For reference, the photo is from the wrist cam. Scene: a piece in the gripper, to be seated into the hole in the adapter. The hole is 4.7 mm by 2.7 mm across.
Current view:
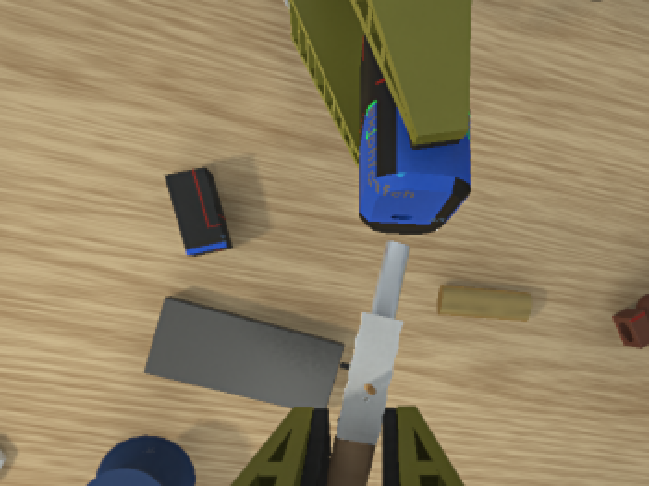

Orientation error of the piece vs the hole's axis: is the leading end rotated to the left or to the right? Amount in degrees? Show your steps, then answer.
Leading end at (398, 244)
30 mm back along its center line: (358, 427)
If it were straight, that would be at (398, 432)
The difference has a component of 40.0 px to the left
At about 6.41 px/mm, that's 40.0 / 6.41 = 6.2 mm
Its tail end leans asin(6.2 / 30) = 12° that way, so its leading end points to the right
=> right, 12 degrees

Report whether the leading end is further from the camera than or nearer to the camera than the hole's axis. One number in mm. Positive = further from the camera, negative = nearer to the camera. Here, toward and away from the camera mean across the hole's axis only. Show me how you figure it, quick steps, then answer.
Leading end at (398, 244), hole at (402, 217)
Gap along the axis ≈ 12.3 mm
Pushed straight in, it lands at (398, 172)
Its miss has a component of 44.0 px nearer to the camera
Scale that way ≈ 1.98 px/mm
Offset = 44.0 / 1.98 = 22.2 mm
=> -22.2
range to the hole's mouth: 10.2 cm
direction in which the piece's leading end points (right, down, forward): [0.21, -0.97, 0.10]
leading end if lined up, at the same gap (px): (402, 273)
